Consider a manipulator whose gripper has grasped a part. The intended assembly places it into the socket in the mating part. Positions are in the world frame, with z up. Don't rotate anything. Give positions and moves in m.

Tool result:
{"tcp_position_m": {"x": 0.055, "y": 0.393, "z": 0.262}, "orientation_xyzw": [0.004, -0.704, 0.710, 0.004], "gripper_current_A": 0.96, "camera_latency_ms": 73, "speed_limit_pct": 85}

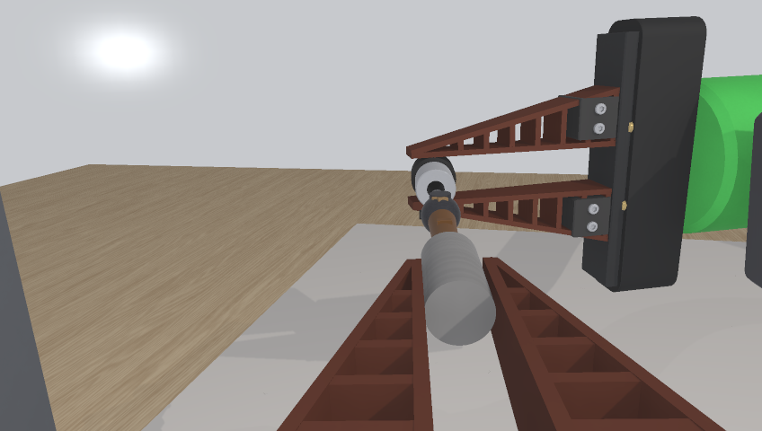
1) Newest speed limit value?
85%
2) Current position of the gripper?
{"x": 0.055, "y": 0.393, "z": 0.262}
